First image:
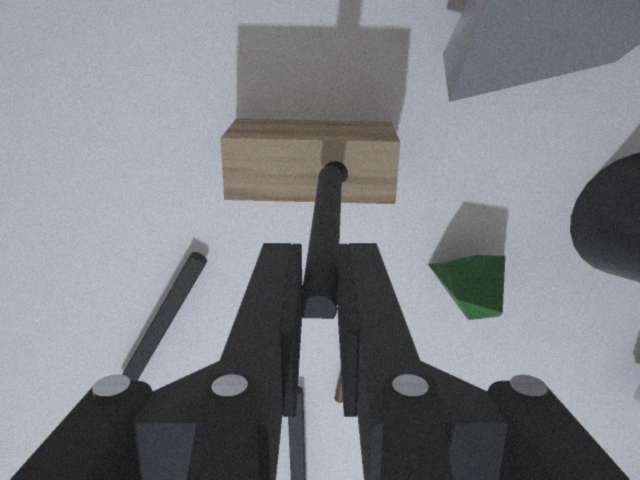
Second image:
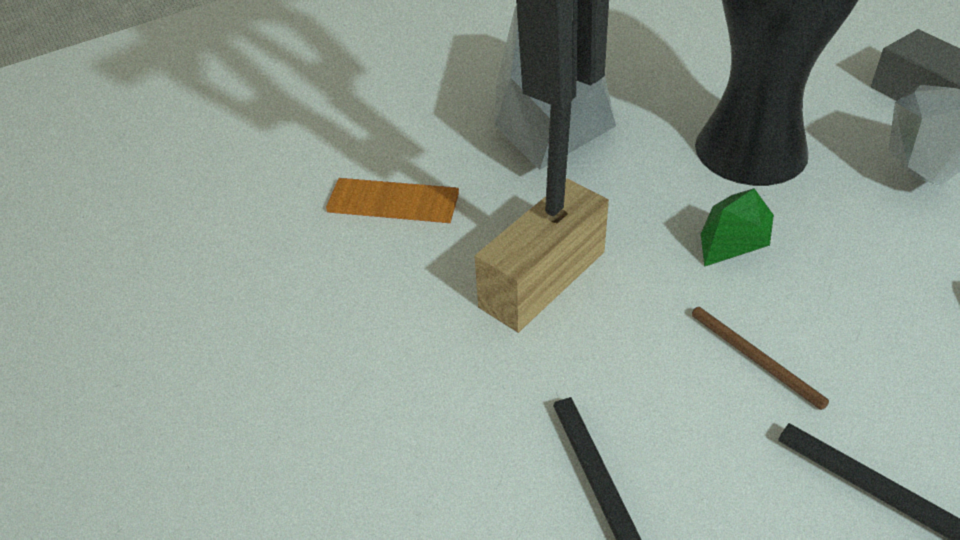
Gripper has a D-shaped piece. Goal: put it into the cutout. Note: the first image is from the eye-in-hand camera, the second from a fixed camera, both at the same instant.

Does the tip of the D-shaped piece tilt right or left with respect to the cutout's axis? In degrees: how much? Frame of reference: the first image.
Right, 1°
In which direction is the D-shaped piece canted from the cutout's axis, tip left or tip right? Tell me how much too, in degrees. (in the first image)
Right, 1°
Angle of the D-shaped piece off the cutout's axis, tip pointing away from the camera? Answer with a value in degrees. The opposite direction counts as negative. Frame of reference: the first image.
-3
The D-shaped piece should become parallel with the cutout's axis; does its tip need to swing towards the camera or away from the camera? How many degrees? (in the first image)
Away, 3°
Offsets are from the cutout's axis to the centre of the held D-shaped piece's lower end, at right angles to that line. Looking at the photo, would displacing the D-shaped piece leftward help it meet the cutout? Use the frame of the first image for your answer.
No
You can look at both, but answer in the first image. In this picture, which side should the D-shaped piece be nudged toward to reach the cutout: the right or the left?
It should be nudged toward the right.
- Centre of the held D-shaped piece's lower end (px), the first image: (330, 176)
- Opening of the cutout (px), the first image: (335, 173)
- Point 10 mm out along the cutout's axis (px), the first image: (335, 182)
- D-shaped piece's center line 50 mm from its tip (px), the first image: (324, 245)
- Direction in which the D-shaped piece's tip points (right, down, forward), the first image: [0.05, -0.46, 0.89]
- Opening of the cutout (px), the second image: (557, 215)
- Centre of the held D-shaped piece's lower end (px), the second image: (554, 210)
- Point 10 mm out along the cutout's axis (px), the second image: (558, 197)
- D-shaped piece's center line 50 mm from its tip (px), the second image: (560, 114)
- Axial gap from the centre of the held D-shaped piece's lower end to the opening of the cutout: 4 mm
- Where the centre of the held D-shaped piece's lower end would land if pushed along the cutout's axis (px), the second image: (554, 217)
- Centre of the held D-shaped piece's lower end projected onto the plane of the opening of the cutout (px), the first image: (330, 172)
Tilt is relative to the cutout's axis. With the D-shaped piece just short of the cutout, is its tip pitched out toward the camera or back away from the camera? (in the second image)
Back away from the camera
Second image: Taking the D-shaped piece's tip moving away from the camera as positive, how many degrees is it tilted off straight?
3°
